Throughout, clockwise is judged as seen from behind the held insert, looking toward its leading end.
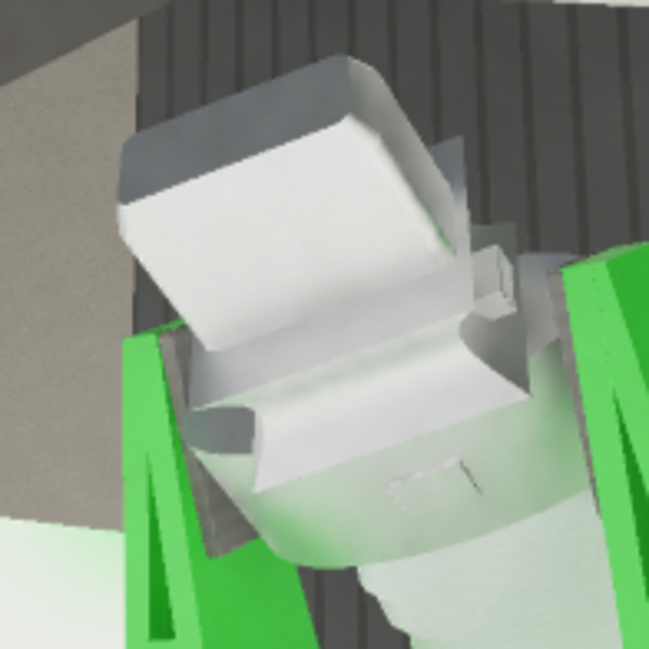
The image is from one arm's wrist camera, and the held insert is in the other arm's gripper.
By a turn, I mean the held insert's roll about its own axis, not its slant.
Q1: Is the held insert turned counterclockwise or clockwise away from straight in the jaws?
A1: Clockwise

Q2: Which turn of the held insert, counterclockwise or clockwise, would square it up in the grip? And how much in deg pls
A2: Counterclockwise, 18 degrees
